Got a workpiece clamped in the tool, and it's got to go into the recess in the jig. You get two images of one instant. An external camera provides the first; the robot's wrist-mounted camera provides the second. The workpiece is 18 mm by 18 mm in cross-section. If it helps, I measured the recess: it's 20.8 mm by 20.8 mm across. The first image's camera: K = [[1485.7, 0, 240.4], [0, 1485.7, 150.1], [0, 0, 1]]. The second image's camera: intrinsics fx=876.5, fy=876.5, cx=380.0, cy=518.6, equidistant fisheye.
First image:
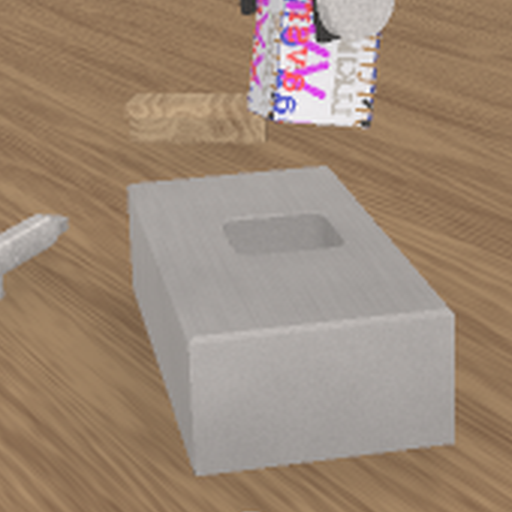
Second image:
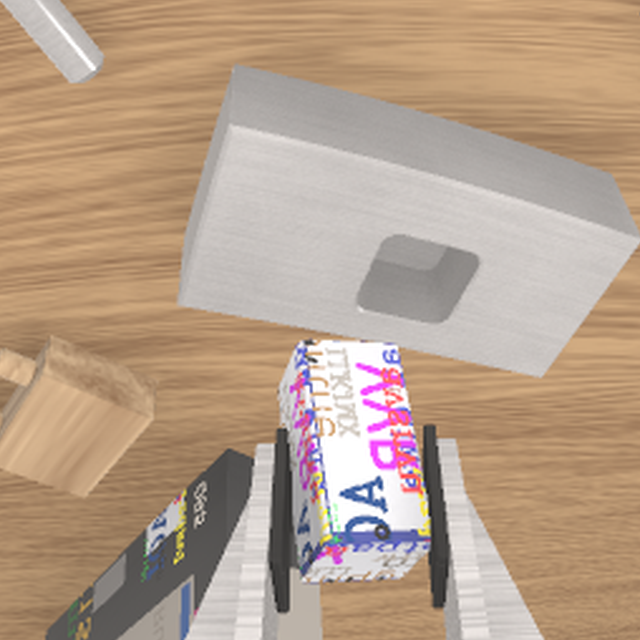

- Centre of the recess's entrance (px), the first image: (282, 231)
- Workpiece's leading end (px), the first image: (307, 118)
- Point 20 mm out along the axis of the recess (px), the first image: (279, 131)
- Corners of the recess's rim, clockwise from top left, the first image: (219, 219), (322, 209), (348, 244), (238, 255)
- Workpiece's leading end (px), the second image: (336, 369)
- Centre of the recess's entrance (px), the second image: (417, 283)
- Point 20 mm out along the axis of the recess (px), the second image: (429, 354)
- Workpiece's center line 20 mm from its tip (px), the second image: (352, 471)
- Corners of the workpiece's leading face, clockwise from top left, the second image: (298, 338), (400, 343), (368, 396), (275, 394)
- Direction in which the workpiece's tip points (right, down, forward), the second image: [-0.16, -0.92, 0.36]
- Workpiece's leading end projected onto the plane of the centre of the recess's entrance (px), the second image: (328, 268)
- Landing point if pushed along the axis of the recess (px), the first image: (311, 264)
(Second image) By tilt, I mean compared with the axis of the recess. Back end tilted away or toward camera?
away
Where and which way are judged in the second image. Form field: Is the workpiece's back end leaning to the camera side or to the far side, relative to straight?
The back end leans 12° to the far side.
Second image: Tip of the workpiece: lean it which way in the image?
Right
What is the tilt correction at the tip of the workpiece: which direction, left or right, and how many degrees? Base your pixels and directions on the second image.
Right, 3°
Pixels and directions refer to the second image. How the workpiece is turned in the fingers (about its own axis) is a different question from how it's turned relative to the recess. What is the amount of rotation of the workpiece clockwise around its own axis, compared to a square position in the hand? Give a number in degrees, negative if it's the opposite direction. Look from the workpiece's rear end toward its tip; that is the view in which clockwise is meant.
18
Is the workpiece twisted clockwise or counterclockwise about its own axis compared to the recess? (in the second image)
Counterclockwise
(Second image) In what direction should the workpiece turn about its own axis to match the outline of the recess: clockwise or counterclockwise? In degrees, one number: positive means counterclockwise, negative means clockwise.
-4
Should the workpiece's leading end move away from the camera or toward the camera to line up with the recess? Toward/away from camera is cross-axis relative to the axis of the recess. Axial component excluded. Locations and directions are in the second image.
Away
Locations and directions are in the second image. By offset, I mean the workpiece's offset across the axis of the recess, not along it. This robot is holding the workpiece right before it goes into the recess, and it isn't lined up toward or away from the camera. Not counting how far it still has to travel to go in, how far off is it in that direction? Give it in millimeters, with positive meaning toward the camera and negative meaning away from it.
+6.7 mm
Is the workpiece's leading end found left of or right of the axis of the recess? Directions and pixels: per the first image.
Right
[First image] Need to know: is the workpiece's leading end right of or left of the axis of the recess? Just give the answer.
Right
